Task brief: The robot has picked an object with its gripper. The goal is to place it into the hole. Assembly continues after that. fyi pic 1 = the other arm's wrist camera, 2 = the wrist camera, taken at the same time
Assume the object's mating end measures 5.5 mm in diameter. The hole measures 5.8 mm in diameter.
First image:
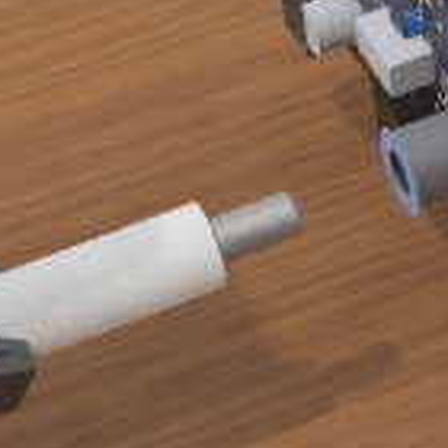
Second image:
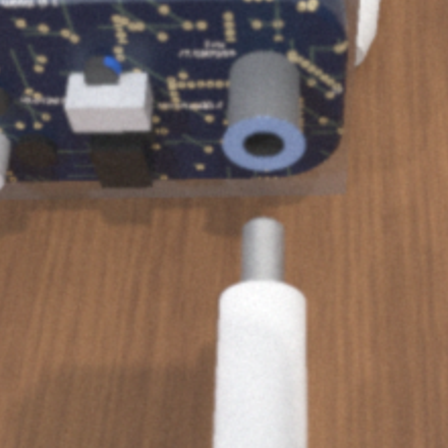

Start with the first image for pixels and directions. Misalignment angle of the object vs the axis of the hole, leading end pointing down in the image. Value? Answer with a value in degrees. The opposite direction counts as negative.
0
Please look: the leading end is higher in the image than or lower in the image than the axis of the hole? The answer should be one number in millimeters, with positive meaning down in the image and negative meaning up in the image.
0
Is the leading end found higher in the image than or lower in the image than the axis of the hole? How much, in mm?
0 mm
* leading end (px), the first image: (298, 211)
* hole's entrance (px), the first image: (399, 172)
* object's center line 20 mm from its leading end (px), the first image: (135, 272)
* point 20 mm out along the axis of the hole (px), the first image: (242, 232)
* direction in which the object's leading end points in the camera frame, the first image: [0.89, -0.33, 0.32]
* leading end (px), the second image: (263, 225)
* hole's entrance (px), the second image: (263, 144)
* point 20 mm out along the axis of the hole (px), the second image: (262, 273)
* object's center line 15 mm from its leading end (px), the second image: (262, 332)
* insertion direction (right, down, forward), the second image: [0.00, -0.89, 0.46]
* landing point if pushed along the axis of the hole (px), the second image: (264, 144)
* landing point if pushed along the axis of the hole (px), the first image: (400, 172)
